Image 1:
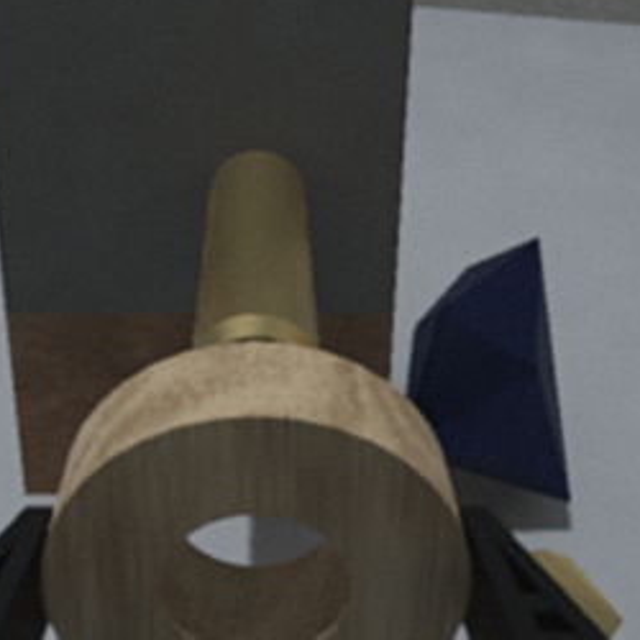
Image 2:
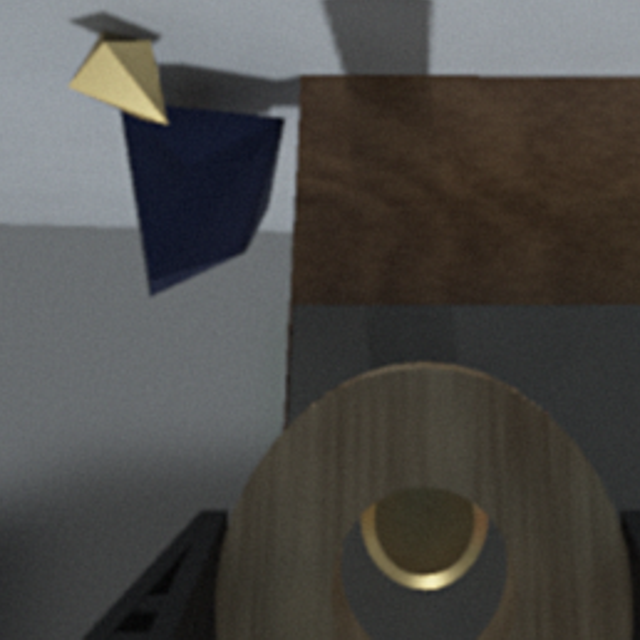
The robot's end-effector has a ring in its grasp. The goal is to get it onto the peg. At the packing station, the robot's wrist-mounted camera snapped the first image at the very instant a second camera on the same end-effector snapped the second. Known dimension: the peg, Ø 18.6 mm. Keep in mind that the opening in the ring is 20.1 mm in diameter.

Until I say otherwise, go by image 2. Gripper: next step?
It's lined up and straight, so slide it straight on.
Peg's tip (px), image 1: (255, 379)
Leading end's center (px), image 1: (256, 500)
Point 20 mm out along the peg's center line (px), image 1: (254, 500)
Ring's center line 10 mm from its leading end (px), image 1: (256, 580)
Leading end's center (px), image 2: (424, 561)
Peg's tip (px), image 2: (424, 518)
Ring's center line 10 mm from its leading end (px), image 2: (424, 587)
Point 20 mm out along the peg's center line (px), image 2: (425, 557)
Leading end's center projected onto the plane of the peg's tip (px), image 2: (423, 520)
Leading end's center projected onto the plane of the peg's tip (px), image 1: (256, 377)
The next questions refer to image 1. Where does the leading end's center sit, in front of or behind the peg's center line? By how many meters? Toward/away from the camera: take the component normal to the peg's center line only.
0.0003 m in front
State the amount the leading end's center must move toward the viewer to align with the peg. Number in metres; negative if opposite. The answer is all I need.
-0.0003
